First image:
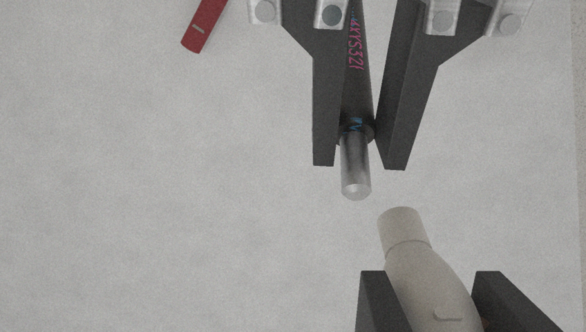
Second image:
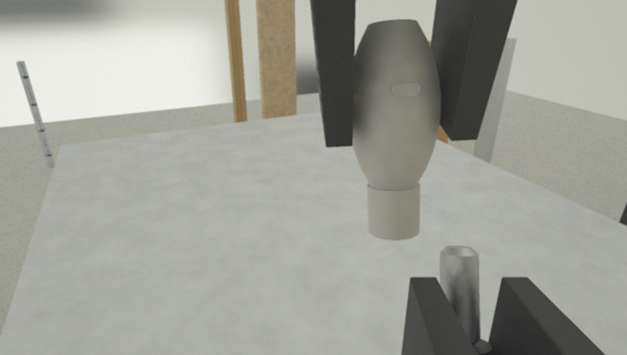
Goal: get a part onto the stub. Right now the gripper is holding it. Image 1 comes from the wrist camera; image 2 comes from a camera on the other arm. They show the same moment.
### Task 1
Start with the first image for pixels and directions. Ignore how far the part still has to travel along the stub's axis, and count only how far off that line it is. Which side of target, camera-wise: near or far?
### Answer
Far.

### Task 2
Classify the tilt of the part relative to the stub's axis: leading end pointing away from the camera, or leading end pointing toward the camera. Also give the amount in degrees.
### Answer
14.1° away

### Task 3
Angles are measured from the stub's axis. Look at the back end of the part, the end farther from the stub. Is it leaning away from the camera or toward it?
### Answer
Toward it

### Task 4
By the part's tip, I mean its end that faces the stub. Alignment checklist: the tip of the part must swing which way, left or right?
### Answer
right

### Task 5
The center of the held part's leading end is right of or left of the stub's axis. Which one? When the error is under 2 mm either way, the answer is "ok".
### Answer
Right

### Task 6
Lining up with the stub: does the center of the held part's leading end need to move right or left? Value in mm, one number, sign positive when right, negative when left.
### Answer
-11

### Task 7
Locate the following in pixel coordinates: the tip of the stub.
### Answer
[356, 196]

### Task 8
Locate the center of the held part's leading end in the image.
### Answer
[397, 220]

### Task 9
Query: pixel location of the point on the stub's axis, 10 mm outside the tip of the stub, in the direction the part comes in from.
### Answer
[358, 227]

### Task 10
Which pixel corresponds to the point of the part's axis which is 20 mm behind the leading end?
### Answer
[415, 277]

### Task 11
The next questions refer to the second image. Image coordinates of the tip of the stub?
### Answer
[458, 246]

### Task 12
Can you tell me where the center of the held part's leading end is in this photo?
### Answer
[393, 231]

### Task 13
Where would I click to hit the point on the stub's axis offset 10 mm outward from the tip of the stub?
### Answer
[457, 205]

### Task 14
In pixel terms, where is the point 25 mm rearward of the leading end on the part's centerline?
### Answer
[392, 135]

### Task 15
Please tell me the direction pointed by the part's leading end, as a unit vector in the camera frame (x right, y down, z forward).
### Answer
[0.05, 0.98, 0.21]

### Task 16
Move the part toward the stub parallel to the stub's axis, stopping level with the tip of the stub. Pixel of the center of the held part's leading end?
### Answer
[393, 243]

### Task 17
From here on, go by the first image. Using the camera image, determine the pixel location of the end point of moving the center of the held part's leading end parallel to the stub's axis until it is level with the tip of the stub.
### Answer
[396, 211]
